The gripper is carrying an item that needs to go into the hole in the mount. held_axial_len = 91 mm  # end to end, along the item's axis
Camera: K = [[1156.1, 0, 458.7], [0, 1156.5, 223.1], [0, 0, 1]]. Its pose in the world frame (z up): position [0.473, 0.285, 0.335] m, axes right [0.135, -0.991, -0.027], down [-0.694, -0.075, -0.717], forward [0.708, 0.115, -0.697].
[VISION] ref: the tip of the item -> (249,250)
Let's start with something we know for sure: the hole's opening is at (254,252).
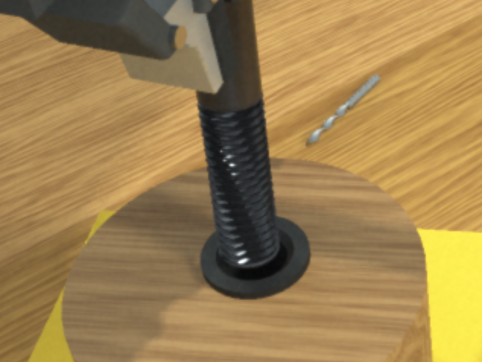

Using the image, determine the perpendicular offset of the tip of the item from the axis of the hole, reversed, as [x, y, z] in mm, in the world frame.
[1.7, -0.6, 0.0]
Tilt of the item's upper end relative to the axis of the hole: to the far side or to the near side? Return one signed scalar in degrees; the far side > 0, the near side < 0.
+7
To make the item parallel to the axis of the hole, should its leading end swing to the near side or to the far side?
Far side
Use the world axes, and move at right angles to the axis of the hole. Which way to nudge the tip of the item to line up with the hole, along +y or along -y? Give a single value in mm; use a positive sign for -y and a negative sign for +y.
+0.6
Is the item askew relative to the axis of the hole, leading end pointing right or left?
Left
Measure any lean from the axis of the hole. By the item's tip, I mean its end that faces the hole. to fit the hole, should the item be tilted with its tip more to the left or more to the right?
right
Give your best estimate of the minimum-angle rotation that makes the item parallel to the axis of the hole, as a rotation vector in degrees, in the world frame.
[-1, -8, 0]
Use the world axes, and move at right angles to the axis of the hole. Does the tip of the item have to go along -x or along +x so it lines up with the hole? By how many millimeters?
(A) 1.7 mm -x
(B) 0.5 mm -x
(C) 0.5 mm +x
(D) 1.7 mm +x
D
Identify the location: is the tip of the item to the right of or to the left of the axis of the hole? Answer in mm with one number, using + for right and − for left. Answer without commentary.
-1.2
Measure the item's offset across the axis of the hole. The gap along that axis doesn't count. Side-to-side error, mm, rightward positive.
-1.2 mm
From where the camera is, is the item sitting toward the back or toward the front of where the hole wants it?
front
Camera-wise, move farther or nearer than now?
Farther
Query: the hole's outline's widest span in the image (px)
64
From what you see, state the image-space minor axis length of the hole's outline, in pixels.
44
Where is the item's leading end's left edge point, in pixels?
(221,255)
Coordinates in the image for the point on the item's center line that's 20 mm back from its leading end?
(241,188)
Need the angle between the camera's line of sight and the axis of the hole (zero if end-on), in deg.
46
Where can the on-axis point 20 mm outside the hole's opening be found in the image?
(242,196)
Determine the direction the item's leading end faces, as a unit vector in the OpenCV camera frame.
[-0.01, 0.80, 0.60]
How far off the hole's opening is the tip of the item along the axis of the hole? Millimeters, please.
2.2 mm
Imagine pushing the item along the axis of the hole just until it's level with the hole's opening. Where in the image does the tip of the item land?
(250,256)
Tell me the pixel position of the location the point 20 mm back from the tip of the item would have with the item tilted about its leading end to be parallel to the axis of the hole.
(237,194)
